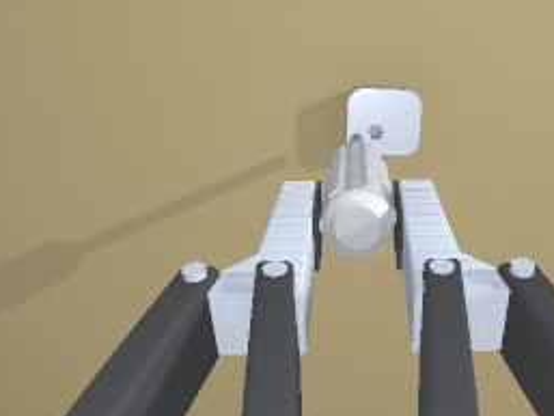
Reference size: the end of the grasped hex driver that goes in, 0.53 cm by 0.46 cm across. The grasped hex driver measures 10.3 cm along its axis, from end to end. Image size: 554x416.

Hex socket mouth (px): (375, 132)
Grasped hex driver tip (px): (356, 139)
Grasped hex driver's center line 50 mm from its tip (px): (357, 171)
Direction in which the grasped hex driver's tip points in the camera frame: [0.01, -0.40, 0.92]

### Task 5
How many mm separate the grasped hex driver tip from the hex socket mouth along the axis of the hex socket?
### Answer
Can't tell exactly from nearly end-on: roughly 0 to 21 mm. A look from the side would help.
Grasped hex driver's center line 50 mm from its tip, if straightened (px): (364, 172)

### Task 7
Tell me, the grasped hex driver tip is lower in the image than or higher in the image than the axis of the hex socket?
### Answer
Lower

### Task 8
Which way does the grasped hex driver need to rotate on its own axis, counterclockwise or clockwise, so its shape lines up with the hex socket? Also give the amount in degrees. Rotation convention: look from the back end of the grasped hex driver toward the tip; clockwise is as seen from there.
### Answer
Unclear from this view: probably between 15 deg clockwise and 23 deg counterclockwise. I'd look again from closer, or from another side.
